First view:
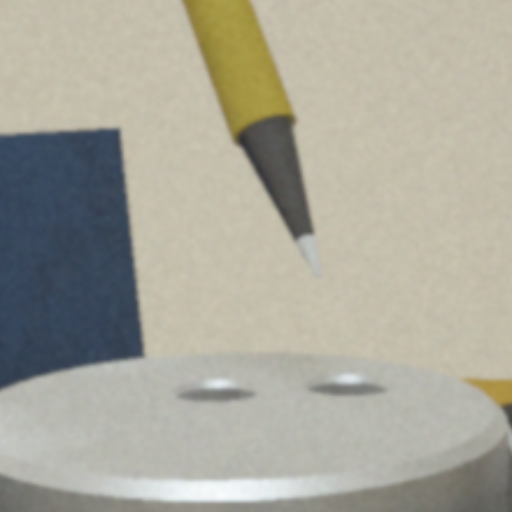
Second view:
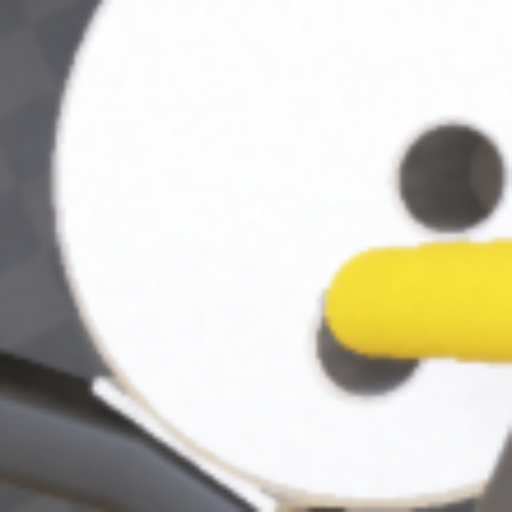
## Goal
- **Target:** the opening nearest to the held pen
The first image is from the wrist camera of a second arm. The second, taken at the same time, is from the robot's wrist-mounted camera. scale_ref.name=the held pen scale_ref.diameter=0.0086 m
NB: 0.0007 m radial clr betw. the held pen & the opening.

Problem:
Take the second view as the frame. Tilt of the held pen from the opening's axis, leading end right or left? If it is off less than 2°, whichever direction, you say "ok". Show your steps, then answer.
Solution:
Leading end at x=318, y=300
50 mm back along its center line: x=487, y=301
If it were straight, that would be at x=126, y=350
The difference has a component of 336.6 px right
At about 14.37 px/mm, that's 336.6 / 14.37 = 23.4 mm
Its tail end leans asin(23.4 / 50) = 28° that way, so its leading end points left
=> Left
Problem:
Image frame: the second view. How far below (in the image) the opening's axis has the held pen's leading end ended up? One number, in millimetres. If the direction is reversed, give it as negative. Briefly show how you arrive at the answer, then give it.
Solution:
Leading end at x=318, y=300, opening at x=368, y=342
Gap along the axis ≈ 14.0 mm
Pushed straight in, it lands at x=358, y=289
Its miss has a component of 52.5 px up in the image
Scale that way ≈ 11.1 px/mm
Offset = 52.5 / 11.1 = 4.7 mm
=> -4.7
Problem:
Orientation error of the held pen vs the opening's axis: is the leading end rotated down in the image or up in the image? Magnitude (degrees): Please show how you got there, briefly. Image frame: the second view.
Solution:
Leading end at x=318, y=300
50 mm back along its center line: x=487, y=301
If it were straight, that would be at x=126, y=350
The difference has a component of 43.2 px up in the image
At about 14.75 px/mm, that's 43.2 / 14.75 = 2.9 mm
Its tail end leans asin(2.9 / 50) = 3° that way, so its leading end points down in the image
=> Down, 3°
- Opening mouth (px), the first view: x=347, y=385
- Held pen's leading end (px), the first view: x=319, y=277
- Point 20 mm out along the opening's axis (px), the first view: x=344, y=225
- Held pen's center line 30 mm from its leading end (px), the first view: x=240, y=67
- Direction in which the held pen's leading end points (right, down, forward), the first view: [0.30, 0.89, -0.33]
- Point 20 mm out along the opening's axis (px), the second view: x=310, y=362
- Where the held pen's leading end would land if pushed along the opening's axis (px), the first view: x=321, y=391
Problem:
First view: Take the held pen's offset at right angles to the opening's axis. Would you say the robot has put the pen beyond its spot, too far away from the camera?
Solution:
No
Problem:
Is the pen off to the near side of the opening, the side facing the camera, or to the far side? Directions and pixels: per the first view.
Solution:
near
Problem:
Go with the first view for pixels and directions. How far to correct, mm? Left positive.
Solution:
-3.2 mm
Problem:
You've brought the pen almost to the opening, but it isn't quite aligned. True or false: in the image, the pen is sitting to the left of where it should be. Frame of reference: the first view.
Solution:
True
